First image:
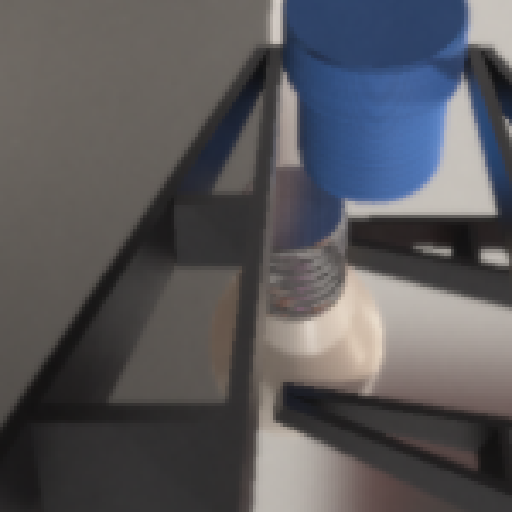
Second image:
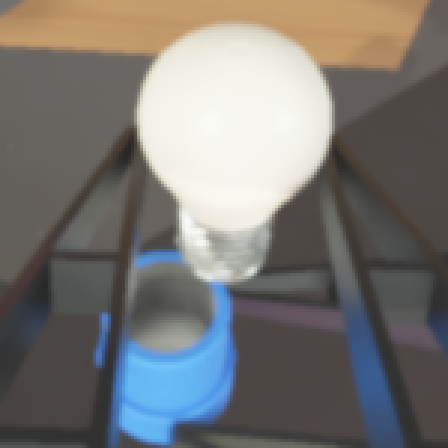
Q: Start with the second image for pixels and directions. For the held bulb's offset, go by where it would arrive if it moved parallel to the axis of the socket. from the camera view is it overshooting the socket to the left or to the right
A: to the right
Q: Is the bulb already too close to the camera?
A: No
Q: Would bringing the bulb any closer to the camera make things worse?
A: No
